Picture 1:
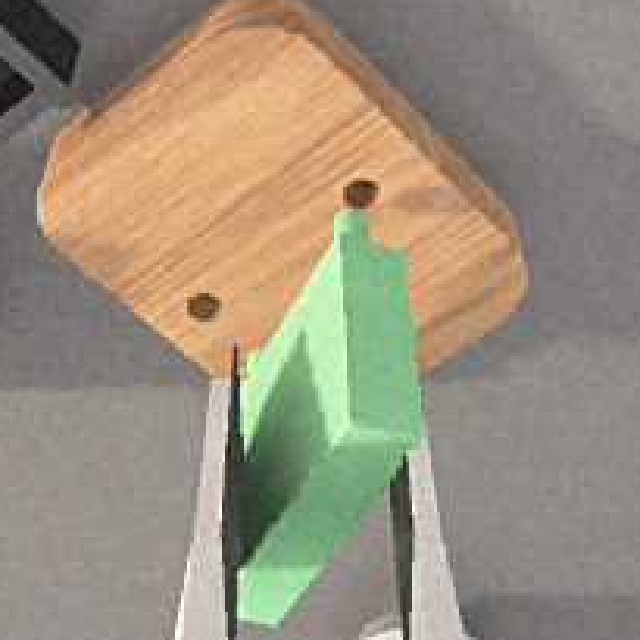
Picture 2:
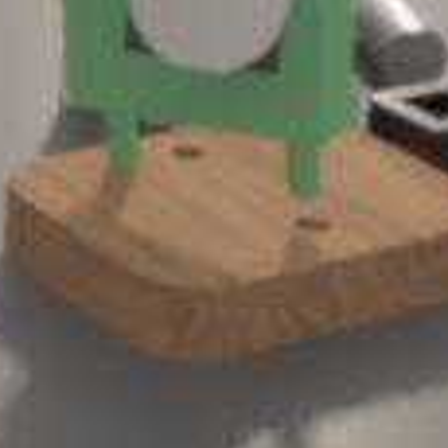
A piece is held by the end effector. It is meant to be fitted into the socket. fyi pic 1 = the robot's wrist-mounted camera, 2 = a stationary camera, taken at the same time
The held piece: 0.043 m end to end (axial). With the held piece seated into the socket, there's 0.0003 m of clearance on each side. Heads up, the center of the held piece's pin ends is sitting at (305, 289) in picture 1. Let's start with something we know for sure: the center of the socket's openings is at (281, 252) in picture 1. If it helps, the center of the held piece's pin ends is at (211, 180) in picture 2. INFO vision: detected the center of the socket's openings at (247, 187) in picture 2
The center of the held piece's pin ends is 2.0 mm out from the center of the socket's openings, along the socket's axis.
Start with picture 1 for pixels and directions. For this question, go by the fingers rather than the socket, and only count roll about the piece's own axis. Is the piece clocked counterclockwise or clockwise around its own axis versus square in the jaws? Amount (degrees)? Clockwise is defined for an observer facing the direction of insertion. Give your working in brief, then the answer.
Across its leading end, its midline runs from (290, 285) to (319, 294)
Square in the fingers, that would run from (289, 290) to (320, 289)
So it's rolled about 25° clockwise
Answer: 25° clockwise
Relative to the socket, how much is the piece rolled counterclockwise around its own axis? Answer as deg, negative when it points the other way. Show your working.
Across its leading end, its midline runs from (290, 285) to (319, 294)
Matched to the socket, that would run from (294, 281) to (315, 297)
So it's rolled about 24° counterclockwise
Answer: 24
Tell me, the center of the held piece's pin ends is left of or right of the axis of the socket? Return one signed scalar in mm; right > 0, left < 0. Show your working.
Leading end at (305, 289), socket at (281, 252)
Gap along the axis ≈ 2.0 mm
Pushed straight in, it lands at (305, 281)
Its miss has a component of 24.1 px right
Scale that way ≈ 6.7 px/mm
Offset = 24.1 / 6.7 = 3.6 mm
Answer: 3.6
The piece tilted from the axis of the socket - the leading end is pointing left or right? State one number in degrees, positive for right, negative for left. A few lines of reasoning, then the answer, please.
Leading end at (305, 289)
30 mm back along its center line: (308, 450)
If it were straight, that would be at (306, 431)
The difference has a component of 2.3 px right
At about 7.59 px/mm, that's 2.3 / 7.59 = 0.3 mm
Its rear end leans asin(0.3 / 30) = 1° that way, so its leading end points left
Answer: -1
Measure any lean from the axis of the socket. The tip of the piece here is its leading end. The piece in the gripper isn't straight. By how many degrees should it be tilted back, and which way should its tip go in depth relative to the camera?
7°, tip away from the camera
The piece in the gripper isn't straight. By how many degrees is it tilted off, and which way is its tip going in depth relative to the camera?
7°, tip toward the camera
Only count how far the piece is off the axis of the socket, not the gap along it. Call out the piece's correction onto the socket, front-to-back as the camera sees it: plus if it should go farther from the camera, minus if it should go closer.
-5.4 mm
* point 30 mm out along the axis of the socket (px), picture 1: (278, 390)
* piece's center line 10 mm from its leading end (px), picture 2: (208, 118)
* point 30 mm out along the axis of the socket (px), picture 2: (264, 0)
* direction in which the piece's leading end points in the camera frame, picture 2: [0.07, 0.94, 0.34]
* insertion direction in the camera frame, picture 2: [-0.05, 0.94, 0.35]
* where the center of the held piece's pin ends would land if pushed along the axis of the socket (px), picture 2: (210, 192)
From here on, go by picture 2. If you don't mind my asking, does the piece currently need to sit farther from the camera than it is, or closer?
farther
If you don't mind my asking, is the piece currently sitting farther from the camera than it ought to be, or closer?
closer
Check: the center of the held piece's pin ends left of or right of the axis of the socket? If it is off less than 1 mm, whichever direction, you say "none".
left
